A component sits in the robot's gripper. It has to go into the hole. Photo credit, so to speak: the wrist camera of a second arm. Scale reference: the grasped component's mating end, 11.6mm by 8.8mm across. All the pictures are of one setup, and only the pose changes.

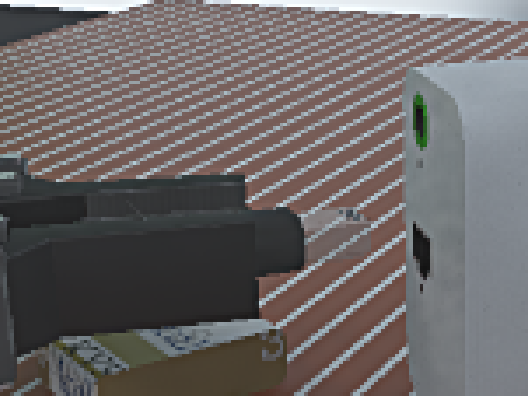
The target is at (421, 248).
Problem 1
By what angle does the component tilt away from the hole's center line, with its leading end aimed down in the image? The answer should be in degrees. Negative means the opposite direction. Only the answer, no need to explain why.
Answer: -2.2
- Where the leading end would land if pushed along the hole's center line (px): (401, 224)

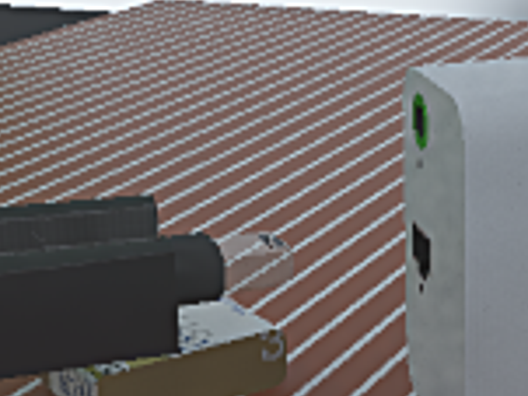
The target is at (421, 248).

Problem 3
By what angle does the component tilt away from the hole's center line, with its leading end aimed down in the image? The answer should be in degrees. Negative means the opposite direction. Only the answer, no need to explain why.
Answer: -2.3
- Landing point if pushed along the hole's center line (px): (419, 239)

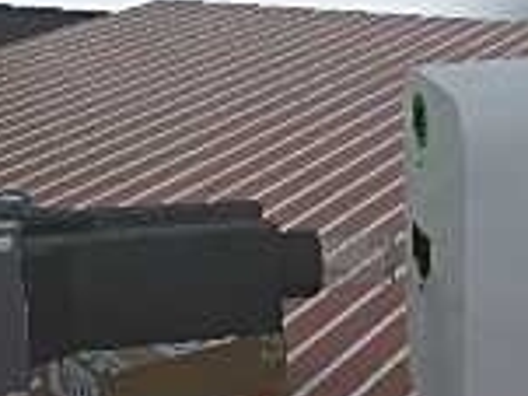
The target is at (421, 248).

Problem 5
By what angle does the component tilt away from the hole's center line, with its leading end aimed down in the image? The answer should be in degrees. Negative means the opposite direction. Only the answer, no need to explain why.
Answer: +2.1
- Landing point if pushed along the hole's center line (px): (426, 253)

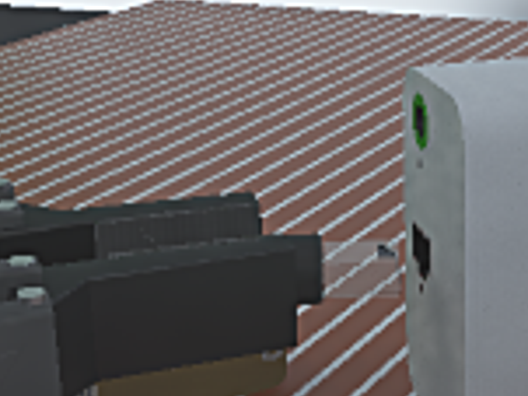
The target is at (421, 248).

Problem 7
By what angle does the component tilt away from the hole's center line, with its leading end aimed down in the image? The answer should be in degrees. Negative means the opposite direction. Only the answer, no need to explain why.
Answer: +3.8
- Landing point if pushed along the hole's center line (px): (433, 261)

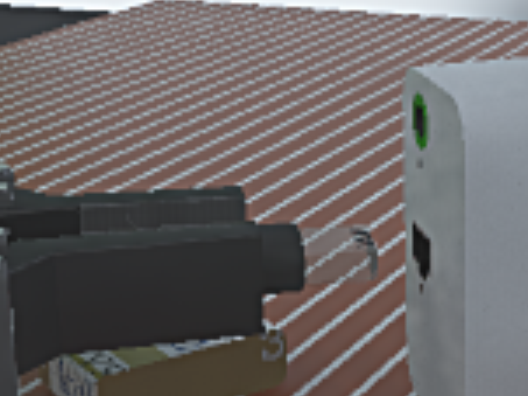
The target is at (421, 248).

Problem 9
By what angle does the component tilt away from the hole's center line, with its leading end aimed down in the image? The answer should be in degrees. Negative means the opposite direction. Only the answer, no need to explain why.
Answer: +2.0
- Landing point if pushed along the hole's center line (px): (418, 246)

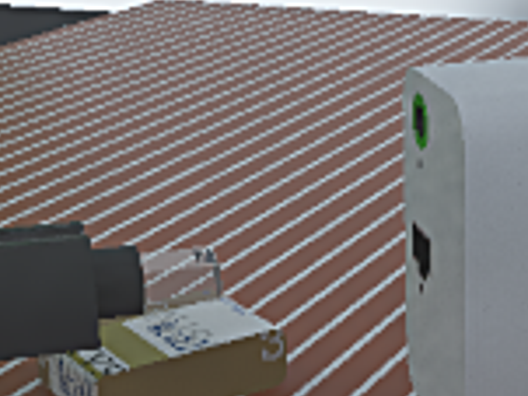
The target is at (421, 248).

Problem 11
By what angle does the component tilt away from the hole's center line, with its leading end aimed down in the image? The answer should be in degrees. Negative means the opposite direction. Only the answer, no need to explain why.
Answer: +0.1
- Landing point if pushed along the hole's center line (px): (421, 248)

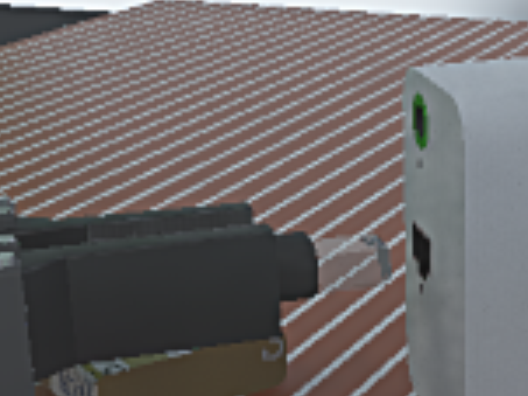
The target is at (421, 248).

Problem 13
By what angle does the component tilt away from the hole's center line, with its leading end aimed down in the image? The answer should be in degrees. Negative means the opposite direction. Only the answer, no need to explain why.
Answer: 0.0
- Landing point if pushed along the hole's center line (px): (424, 251)
